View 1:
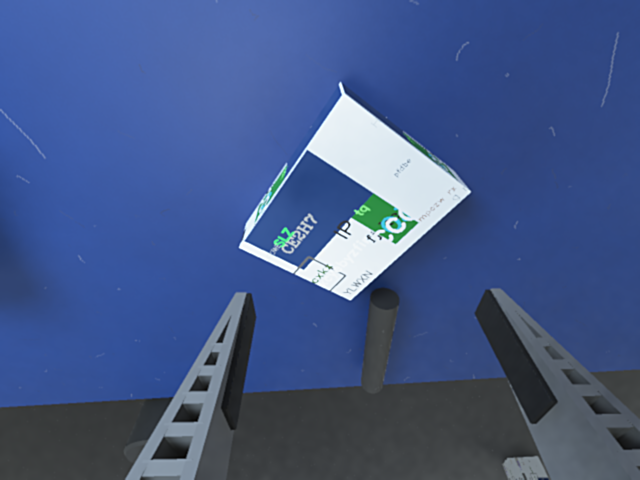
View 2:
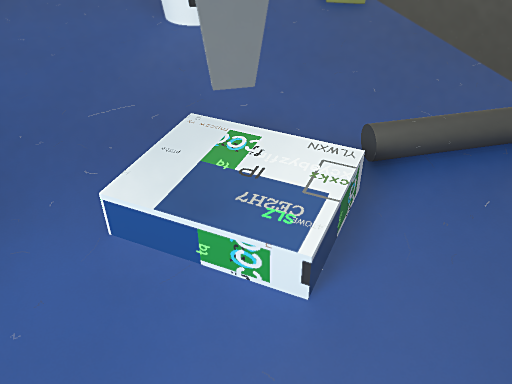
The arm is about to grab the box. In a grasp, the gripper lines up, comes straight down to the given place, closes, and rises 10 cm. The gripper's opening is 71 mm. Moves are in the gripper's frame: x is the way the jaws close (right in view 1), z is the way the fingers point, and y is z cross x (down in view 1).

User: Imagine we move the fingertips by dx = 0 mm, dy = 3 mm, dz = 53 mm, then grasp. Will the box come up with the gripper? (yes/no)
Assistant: no

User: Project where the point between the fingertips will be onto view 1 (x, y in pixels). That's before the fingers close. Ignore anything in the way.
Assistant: (350, 217)

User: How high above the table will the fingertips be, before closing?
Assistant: 23 mm
